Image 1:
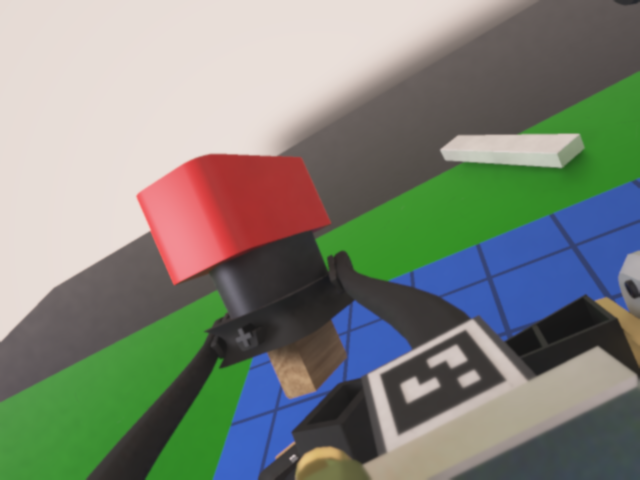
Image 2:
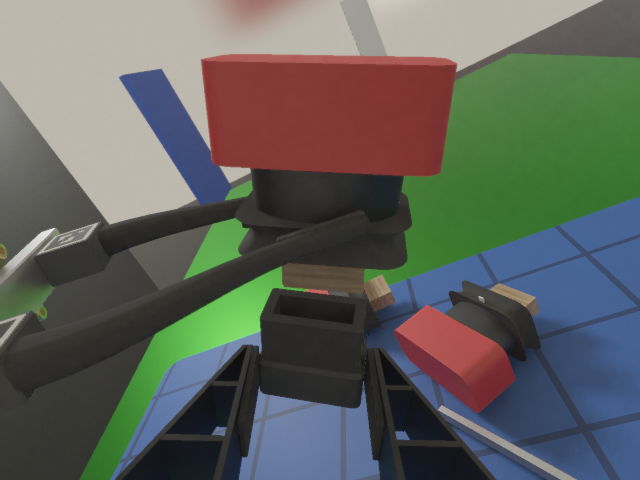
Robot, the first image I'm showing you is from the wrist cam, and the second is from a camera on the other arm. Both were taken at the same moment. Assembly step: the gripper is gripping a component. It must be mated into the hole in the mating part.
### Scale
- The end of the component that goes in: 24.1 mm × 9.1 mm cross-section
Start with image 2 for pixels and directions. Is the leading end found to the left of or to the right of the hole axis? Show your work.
Leading end at (324, 282), hole at (314, 308)
Gap along the axis ≈ 7.0 mm
Pushed straight in, it lands at (323, 300)
Its miss has a component of 8.4 px to the right
Scale that way ≈ 3.22 px/mm
Offset = 8.4 / 3.22 = 2.6 mm
Answer: Right
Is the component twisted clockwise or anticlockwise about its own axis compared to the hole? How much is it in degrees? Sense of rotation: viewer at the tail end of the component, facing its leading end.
Anticlockwise, 3°
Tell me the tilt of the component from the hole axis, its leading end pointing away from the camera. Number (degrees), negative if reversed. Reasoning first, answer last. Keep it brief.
Leading end at (324, 282)
50 mm back along its center line: (327, 114)
If it were straight, that would be at (329, 116)
The difference has a component of 2.4 px further from the camera
At about 0.99 px/mm, that's 2.4 / 0.99 = 2.4 mm
Its tail end leans asin(2.4 / 50) = 3° that way, so its leading end points nearer to the camera
Answer: -3
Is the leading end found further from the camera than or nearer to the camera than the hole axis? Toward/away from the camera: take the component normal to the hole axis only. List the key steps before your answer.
Image 2: leading end at (324, 282), hole at (314, 308)
Image 1: leading end at (320, 377), hole at (340, 400)
Let g be the gap along the axis, d the offset away from image 2's camera, and s the offset to the right in image 2
s ≈ 2.6 mm
In image 2 it looks 8.1 mm out along the axis: 0.77 g + 0.64 d - 0.01 s = 8.1
In image 1 it looks -2.9 mm across the axis (right is positive): -0.92 d + 0.4 s = -2.9
Solving: g = 7.0 mm, d = 4.3 mm
Answer: Further
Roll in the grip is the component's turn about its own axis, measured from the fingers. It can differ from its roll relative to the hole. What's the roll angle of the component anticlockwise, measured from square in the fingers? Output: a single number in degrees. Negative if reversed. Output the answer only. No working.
-19
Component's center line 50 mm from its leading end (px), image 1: (248, 216)
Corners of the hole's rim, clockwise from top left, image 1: (343, 385), (370, 378), (336, 419), (305, 425)
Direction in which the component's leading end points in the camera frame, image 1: [0.41, 0.91, -0.03]
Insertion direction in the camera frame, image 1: [0.36, 0.93, -0.03]
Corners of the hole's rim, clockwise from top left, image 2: (279, 294), (355, 304), (352, 324), (272, 313)
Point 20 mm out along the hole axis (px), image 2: (315, 253)
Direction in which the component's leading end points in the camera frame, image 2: [-0.01, 0.89, 0.46]
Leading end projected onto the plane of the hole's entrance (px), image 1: (329, 400)
